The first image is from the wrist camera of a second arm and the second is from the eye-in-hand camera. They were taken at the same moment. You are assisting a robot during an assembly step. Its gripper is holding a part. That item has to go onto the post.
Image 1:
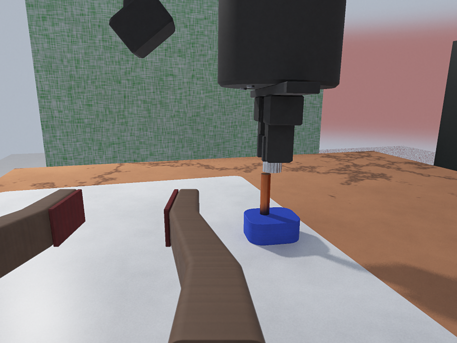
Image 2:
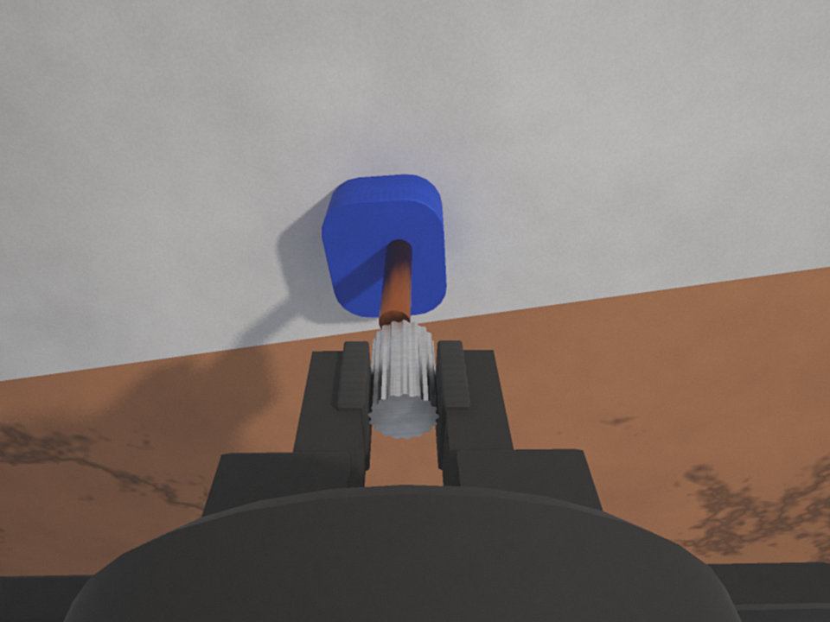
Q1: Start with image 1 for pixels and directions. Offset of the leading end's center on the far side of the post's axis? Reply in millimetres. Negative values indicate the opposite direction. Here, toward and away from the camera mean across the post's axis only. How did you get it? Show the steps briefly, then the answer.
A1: Image 1: leading end at (272, 171), post at (265, 173)
Image 2: leading end at (403, 343), post at (394, 322)
Let g be the gap along the axis, d the offset away from image 1's camera, and s the offset to the right in image 1
s ≈ 4.4 mm
In image 1 it looks 2.0 mm out along the axis: 0.97 g + 0.24 d = 2.0
In image 2 it looks 2.3 mm across the axis (right is positive): 0.99 d - 0.16 s = 2.3
Solving: g = 1.3 mm, d = 3.0 mm
=> 3.0
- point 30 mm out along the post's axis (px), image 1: (267, 133)
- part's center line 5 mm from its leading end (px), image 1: (272, 164)
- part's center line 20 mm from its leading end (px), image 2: (403, 411)
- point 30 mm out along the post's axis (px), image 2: (387, 429)
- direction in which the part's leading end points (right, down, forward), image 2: [-0.02, -0.63, 0.77]
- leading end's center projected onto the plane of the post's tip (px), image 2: (403, 339)
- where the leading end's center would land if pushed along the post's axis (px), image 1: (271, 173)
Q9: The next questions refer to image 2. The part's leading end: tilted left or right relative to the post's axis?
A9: left
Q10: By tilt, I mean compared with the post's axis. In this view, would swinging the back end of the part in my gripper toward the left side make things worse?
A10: No
